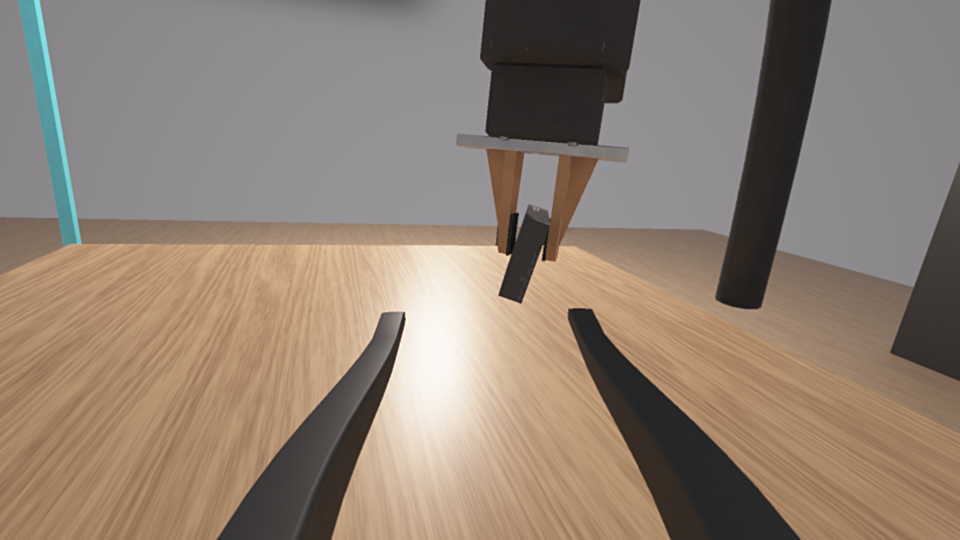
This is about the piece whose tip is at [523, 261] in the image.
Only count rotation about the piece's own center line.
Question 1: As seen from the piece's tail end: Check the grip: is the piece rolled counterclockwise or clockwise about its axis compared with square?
Counterclockwise
